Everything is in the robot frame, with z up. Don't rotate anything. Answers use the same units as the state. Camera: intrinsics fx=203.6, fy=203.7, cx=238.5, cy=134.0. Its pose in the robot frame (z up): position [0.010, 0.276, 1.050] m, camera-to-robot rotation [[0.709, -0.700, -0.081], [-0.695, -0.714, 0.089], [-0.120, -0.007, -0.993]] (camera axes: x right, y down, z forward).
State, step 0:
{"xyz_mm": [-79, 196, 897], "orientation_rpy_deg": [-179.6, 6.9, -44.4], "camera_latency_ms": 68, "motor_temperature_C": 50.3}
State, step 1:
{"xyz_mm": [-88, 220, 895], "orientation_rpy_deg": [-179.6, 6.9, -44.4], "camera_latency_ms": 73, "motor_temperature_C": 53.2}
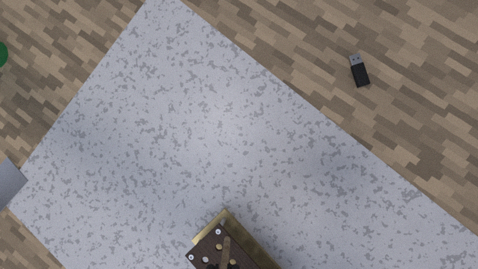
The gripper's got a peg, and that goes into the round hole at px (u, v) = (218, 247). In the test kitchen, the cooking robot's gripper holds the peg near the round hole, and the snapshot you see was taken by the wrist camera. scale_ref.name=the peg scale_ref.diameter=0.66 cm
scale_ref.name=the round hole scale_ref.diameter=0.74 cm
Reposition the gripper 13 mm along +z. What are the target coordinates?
[-88, 220, 908]

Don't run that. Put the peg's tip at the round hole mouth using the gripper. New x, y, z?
[-104, 219, 890]

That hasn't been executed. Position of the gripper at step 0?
[-79, 196, 897]
